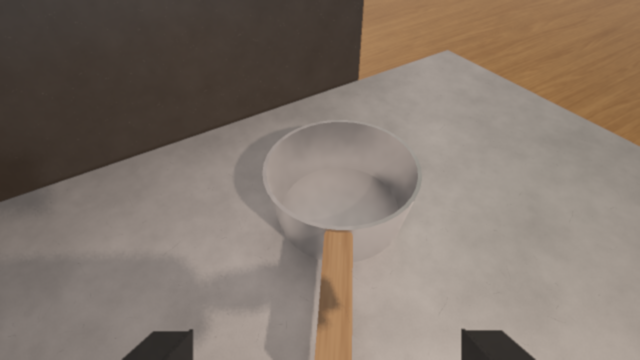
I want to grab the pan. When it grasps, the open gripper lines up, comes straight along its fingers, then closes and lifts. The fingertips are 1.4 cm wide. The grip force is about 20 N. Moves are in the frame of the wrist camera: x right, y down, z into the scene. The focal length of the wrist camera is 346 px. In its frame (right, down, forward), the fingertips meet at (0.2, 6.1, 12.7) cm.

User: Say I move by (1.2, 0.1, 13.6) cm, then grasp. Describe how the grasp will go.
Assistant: It swings in the fingers, since they grip too far from its center of mass.
